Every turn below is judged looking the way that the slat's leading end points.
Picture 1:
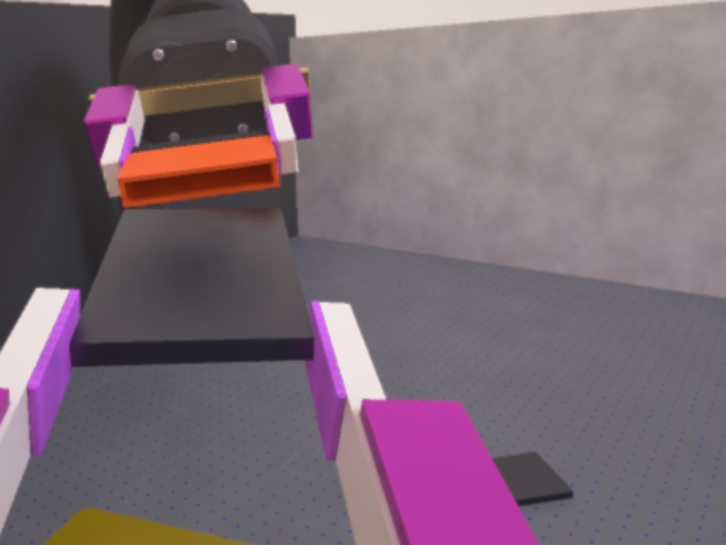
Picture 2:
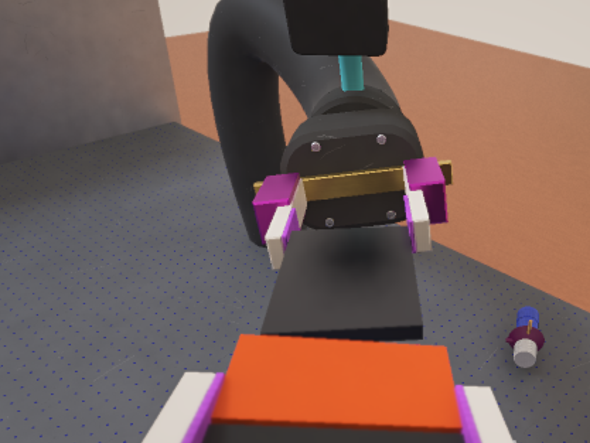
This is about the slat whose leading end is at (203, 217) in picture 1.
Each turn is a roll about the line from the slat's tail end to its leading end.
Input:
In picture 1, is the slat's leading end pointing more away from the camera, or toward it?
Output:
away

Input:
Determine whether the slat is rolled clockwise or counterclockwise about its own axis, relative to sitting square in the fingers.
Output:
counterclockwise
